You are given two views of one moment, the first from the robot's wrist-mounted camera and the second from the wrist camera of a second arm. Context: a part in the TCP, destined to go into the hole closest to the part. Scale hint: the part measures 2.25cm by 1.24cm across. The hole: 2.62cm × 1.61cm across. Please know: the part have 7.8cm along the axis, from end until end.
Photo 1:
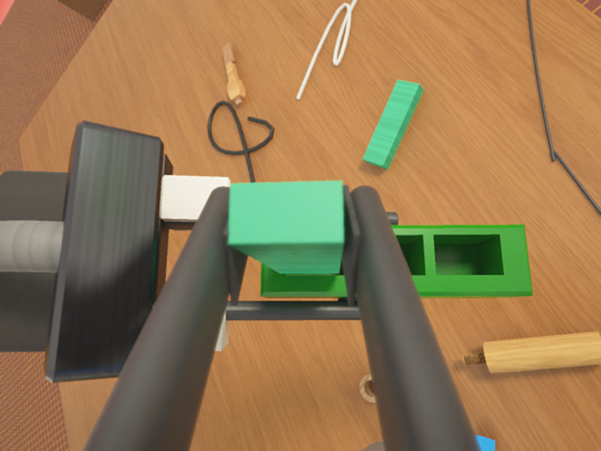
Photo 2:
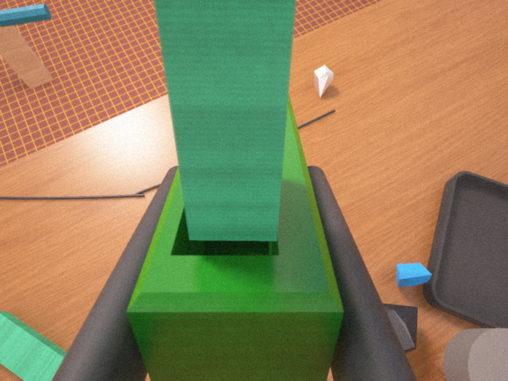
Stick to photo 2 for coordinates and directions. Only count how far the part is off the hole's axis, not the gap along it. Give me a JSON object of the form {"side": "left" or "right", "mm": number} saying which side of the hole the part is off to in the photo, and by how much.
{"side": "right", "mm": 1.2}
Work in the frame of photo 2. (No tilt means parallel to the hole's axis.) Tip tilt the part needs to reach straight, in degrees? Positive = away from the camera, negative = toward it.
-3°
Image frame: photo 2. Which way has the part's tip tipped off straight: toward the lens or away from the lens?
Away from the lens, by 3°.
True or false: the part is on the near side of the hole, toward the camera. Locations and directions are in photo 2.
True
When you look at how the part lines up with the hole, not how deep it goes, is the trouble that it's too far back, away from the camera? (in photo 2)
No
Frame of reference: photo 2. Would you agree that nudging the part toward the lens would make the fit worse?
Yes
